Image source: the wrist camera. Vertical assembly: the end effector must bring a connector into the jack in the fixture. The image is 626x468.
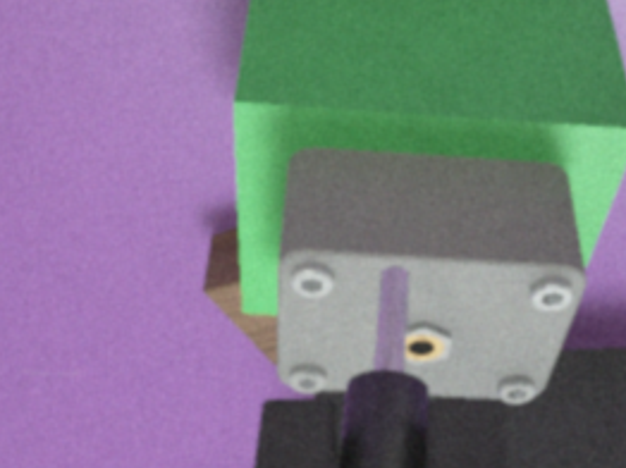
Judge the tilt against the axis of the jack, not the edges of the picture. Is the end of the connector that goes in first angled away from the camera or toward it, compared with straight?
toward
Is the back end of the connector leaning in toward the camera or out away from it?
away
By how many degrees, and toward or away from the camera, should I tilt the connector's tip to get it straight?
4.2 degrees, away from the camera.
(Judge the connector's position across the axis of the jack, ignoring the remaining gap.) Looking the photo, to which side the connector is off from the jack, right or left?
Left
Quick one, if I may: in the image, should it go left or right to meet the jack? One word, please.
right
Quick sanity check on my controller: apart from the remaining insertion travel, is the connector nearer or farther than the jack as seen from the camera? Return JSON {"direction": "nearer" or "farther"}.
{"direction": "nearer"}
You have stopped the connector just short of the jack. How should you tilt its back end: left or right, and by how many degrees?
Right, 3.5°
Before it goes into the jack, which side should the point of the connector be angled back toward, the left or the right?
It should be angled back toward the left.
